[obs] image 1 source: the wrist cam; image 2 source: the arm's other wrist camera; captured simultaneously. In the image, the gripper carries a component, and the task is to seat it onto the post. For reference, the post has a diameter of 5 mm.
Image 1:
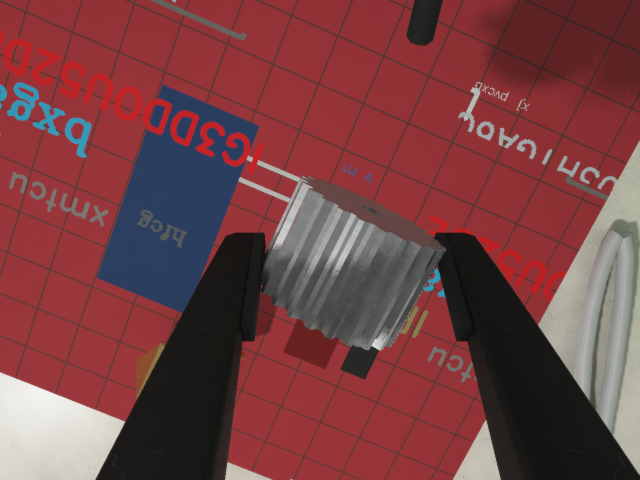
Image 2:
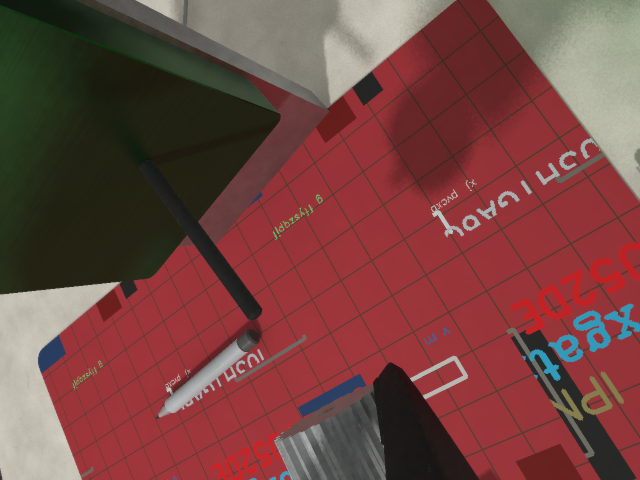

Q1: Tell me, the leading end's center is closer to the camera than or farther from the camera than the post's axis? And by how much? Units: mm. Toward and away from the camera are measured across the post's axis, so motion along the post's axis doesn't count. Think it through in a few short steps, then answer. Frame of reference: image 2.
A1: Image 2: leading end at [327, 410], post at [257, 316]
Image 1: leading end at [373, 211], post at [418, 43]
Let g be the gap along the axis, d the offset away from image 2's camera, and s the offset to the right in image 2
s ≈ 0.4 mm
In image 2 it looks 31.8 mm out along the axis: 0.96 g + 0.26 d = 31.8
In image 1 it looks -0.8 mm across the axis (right is positive): -0.63 d + 0.78 s = -0.8
Solving: g = 32.6 mm, d = 1.8 mm
Final answer: 1.8 mm farther
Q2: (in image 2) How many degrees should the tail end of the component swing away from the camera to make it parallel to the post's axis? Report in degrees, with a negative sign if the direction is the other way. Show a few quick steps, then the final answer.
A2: If it were straight, the component would be seen about 87° from end-on
It's seen about 96° from end-on
Its tail end leans 96 - 87 = 9° farther from the camera, so its leading end points closer to the camera
Final answer: -9
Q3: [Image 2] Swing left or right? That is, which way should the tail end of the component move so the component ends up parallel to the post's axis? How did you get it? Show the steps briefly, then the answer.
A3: Leading end at [327, 410]
10 mm back along its center line: [345, 445]
If it were straight, that would be at [350, 442]
The difference has a component of 6.6 px left
At about 3.83 px/mm, that's 6.6 / 3.83 = 1.7 mm
Its tail end leans asin(1.7 / 10) = 10° that way, so its leading end points right
Final answer: right
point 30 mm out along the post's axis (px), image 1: [379, 200]
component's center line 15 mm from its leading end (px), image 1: [340, 275]
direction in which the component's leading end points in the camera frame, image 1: [0.43, -0.87, -0.23]
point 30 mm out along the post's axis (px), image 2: [320, 403]
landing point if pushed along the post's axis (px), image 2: [259, 317]
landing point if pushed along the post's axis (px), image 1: [413, 44]
